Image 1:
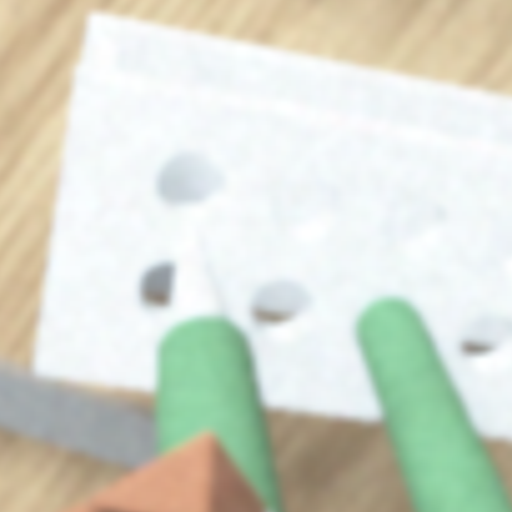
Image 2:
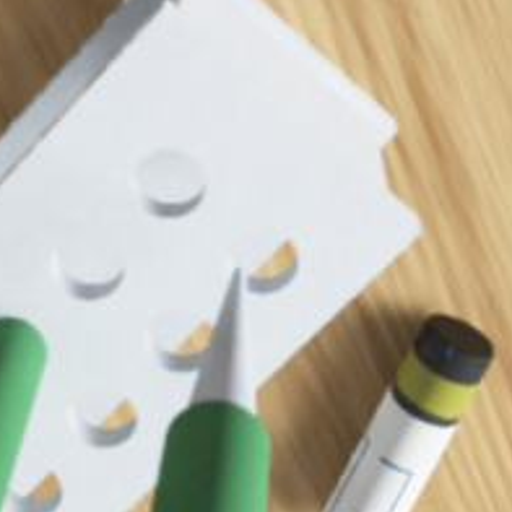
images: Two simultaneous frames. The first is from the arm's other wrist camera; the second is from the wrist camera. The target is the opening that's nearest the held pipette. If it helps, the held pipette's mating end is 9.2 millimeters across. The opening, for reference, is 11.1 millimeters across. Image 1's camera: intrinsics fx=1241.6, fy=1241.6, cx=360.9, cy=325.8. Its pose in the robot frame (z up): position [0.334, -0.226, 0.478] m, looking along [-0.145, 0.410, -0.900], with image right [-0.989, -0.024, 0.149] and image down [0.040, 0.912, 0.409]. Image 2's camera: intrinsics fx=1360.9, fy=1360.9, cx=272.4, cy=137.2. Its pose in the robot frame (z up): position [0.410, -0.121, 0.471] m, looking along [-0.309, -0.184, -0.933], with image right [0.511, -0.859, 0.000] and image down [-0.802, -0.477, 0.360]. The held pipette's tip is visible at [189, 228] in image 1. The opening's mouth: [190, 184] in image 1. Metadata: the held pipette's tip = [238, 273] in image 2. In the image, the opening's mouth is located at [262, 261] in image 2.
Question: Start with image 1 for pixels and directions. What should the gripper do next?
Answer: Move the held pipette 4.1 mm nearer to the camera. Then slide it straight in.
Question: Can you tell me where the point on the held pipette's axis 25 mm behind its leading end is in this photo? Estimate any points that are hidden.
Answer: [197, 296]
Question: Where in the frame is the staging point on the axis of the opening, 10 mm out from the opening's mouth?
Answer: [192, 205]
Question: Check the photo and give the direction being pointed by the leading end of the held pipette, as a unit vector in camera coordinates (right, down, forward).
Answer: [-0.16, -0.43, 0.89]
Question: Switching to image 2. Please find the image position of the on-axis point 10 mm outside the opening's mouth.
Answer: [261, 292]
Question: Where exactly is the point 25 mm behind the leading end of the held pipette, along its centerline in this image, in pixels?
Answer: [227, 363]
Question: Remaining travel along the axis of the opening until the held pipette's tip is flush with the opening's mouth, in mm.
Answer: 8.8 mm
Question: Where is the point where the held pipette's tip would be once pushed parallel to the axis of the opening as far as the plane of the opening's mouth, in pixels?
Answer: [239, 246]
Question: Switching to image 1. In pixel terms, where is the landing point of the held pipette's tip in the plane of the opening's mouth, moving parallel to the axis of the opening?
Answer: [188, 210]
